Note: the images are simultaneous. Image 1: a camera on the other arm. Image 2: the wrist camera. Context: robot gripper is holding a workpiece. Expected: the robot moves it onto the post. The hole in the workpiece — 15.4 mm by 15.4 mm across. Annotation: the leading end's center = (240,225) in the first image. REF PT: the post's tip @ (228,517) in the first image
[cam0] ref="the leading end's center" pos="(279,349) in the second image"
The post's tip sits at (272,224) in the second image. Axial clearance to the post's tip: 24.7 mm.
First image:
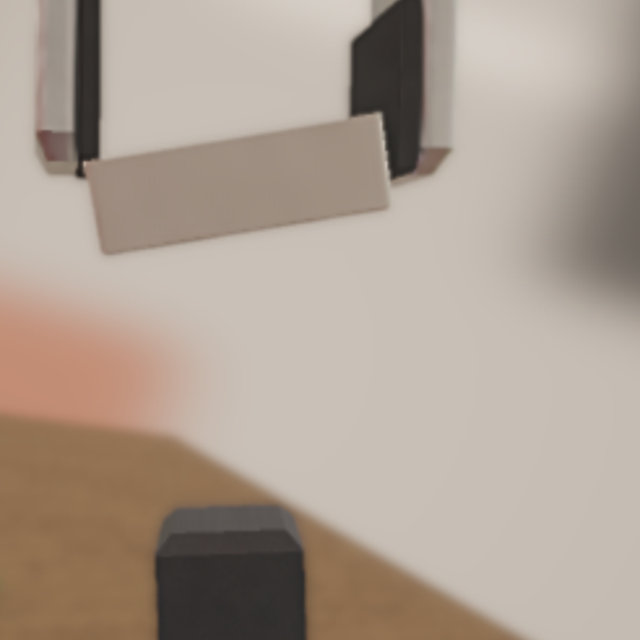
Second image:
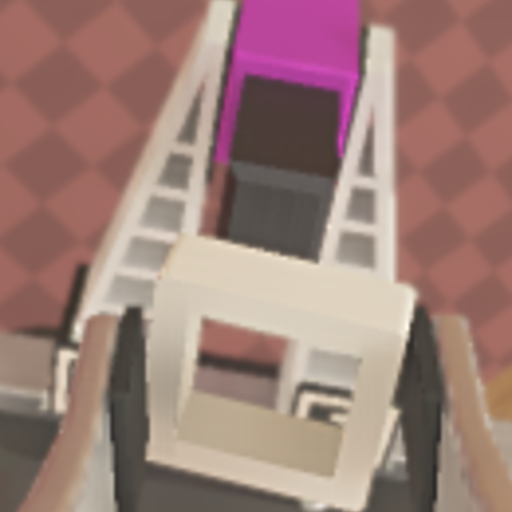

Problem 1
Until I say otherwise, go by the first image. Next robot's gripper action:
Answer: Swing the workpiece's rear end 7 degrees right and 6 degrees to the far side, pivoting on its leading end. Move the workpiece 1.9 mm left. Then push it straight on.

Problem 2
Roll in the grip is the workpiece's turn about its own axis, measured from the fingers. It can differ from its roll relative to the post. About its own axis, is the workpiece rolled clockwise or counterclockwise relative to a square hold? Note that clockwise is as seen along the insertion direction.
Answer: Clockwise
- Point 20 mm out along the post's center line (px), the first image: (219,282)
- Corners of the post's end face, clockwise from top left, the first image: (176,506), (279,502), (285,529), (171,533)
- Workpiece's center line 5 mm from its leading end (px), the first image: (230,165)
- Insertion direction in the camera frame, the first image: [0.04, 1.00, 0.08]
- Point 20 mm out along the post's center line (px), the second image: (260,326)
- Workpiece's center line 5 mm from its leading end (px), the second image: (268,384)
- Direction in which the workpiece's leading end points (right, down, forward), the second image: [0.20, -0.54, 0.82]
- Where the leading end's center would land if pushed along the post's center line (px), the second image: (291,219)
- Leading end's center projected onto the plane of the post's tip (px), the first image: (250,513)

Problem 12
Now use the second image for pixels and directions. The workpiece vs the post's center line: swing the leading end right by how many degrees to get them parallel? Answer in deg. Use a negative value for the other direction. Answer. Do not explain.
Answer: -8

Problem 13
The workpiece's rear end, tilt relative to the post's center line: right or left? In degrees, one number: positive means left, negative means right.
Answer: 8
